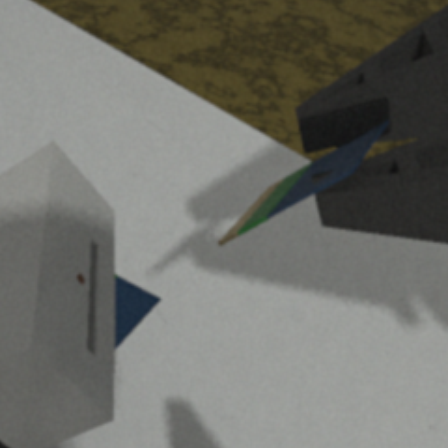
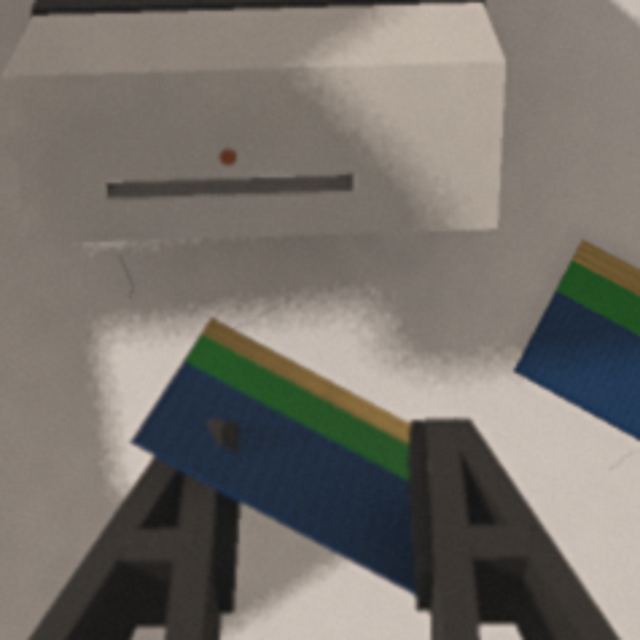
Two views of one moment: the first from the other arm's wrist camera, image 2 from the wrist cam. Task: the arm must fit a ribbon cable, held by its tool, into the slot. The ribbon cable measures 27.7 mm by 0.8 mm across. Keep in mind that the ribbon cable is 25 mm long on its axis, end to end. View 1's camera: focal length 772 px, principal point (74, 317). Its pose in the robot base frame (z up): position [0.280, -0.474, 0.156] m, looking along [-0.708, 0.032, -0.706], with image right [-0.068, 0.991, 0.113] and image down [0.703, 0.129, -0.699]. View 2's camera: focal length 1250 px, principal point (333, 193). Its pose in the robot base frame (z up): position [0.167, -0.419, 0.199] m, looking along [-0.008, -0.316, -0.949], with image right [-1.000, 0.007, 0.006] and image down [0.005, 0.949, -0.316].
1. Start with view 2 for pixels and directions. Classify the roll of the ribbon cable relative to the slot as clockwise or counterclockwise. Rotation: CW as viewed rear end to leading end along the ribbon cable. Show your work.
Across its leading end, its midline runs from (213, 321) to (448, 447)
Matched to the slot, that would run from (201, 375) to (464, 393)
So it's rolled about 27° clockwise
Final answer: clockwise
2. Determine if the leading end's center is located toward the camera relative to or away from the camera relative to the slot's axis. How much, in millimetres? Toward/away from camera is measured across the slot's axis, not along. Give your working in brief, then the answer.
View 2: leading end at (330, 384), slot at (230, 187)
View 1: leading end at (245, 214), slot at (93, 293)
Let g be the gap along the axis, d the offset away from view 2's camera, and s the offset to the right in view 2
s ≈ 11.3 mm
In view 2 it looks 18.9 mm out along the axis: 0.47 g + 0.88 d - 0.07 s = 18.9
In view 1 it looks 31.2 mm out along the axis: 0.91 g + 0.23 d + 0.35 s = 31.2
Solving: g = 28.1 mm, d = 7.4 mm
Final answer: away, 7.4 mm
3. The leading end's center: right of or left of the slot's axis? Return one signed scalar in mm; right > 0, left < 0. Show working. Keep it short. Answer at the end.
Leading end at (330, 384), slot at (230, 187)
Gap along the axis ≈ 28.1 mm
Pushed straight in, it lands at (324, 243)
Its miss has a component of 94.6 px right
Scale that way ≈ 8.4 px/mm
Offset = 94.6 / 8.4 = 11.3 mm
Final answer: +11.3
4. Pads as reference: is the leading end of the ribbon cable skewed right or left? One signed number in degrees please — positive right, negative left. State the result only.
+9
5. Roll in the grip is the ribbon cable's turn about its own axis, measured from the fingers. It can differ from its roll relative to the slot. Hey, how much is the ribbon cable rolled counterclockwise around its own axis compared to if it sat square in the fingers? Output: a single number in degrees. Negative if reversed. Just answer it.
-27
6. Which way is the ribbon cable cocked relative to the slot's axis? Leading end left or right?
right
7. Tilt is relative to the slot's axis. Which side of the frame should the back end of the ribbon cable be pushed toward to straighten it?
Right
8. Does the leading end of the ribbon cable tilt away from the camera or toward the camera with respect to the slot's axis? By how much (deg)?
away, 10°
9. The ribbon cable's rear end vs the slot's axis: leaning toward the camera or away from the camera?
toward
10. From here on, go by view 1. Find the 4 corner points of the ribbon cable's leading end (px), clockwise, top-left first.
(267, 187), (269, 191), (220, 245), (218, 241)
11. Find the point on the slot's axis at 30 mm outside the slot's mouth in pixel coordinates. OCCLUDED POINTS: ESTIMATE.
(240, 217)
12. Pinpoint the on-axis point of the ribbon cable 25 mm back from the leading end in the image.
(370, 144)
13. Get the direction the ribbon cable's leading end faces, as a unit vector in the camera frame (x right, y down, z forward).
[-0.65, 0.36, 0.67]
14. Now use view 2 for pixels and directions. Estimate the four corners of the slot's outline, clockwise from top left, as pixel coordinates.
(106, 183), (353, 176), (353, 191), (107, 199)
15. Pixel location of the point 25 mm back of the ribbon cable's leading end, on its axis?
(280, 519)
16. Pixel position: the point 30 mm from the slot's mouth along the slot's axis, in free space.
(217, 333)
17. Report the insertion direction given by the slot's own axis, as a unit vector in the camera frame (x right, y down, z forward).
[-0.03, -0.47, 0.88]
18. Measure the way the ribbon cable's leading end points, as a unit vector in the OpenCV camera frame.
[0.16, -0.30, 0.94]
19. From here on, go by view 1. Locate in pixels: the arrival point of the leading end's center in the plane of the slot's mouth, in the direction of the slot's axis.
(118, 280)
